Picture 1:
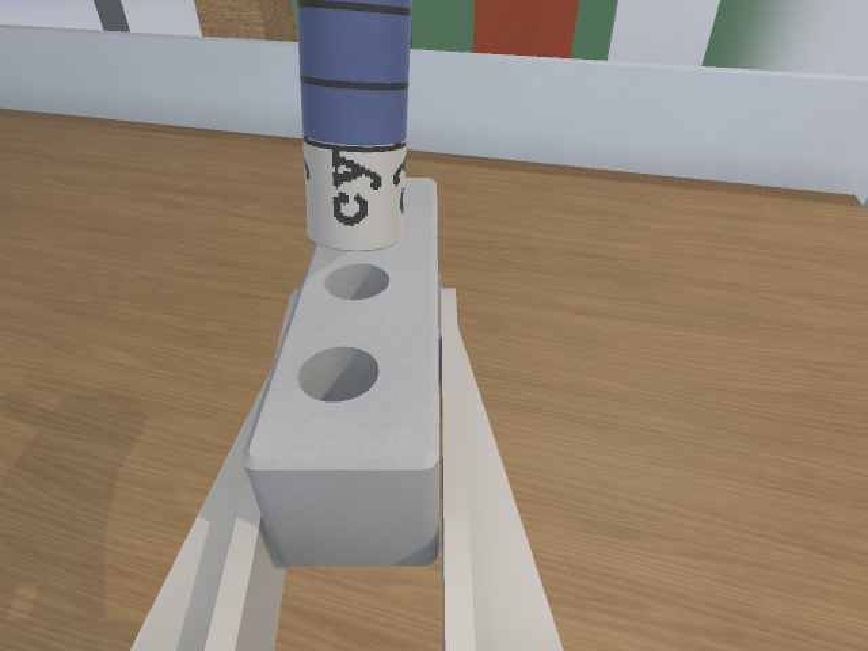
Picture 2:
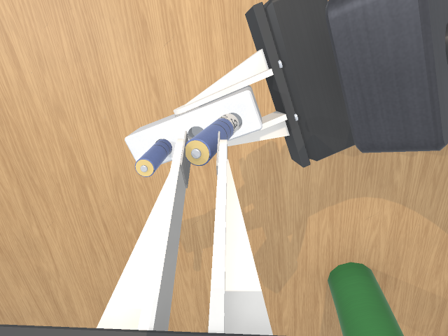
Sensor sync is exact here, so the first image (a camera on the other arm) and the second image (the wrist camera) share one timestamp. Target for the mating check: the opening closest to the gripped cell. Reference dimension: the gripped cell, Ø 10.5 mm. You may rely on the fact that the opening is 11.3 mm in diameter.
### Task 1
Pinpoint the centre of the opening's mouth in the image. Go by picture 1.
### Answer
(338, 372)
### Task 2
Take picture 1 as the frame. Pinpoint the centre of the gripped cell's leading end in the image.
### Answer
(355, 236)
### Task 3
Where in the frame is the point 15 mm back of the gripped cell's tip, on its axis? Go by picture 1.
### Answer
(355, 91)
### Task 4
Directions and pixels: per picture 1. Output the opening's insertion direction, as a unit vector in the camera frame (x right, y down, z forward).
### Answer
[0.00, 0.78, 0.62]
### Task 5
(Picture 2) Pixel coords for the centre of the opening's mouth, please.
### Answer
(232, 122)
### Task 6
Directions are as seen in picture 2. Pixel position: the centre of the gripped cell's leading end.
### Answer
(228, 123)
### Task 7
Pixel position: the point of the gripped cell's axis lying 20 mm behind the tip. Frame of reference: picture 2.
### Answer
(216, 134)
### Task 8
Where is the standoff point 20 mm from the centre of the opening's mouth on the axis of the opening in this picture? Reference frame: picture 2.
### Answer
(229, 131)
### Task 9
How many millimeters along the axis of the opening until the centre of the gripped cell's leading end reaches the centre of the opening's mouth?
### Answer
22.5 mm
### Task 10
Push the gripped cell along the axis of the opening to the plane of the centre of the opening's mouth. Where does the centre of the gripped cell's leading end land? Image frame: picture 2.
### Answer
(232, 114)
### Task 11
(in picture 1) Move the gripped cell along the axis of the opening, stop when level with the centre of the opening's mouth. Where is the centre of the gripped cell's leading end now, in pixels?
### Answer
(370, 380)
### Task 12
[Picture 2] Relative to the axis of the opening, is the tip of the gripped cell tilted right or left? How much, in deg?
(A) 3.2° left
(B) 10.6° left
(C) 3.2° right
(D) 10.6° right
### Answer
D
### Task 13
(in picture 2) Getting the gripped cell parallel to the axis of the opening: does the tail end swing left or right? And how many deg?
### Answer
10.6° right
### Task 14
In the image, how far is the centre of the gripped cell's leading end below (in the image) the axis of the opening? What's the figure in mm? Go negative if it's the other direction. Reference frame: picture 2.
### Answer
-4.8
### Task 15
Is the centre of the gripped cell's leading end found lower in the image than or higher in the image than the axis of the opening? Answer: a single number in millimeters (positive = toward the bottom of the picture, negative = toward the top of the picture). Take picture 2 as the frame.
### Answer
-4.8
